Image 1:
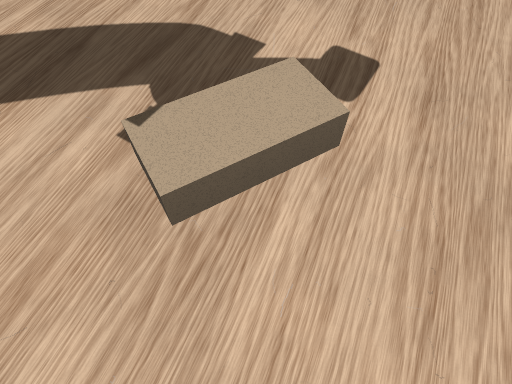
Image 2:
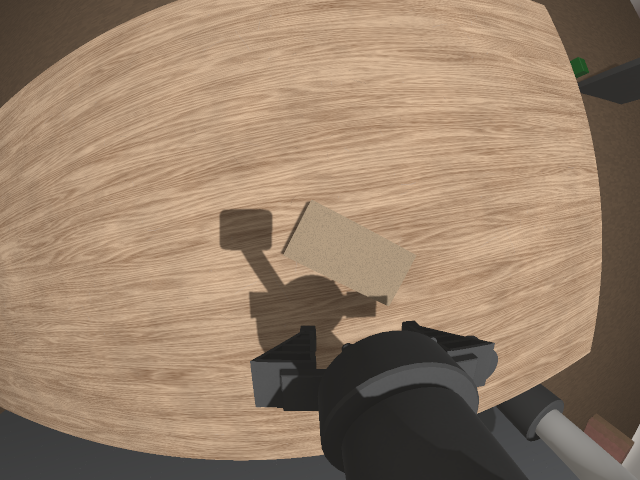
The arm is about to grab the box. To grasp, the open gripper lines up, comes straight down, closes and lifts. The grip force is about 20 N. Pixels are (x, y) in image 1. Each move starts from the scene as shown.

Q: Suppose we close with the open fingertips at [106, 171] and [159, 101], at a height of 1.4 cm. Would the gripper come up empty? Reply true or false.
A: true

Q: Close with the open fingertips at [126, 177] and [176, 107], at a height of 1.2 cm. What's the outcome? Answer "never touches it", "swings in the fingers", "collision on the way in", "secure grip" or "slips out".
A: slips out
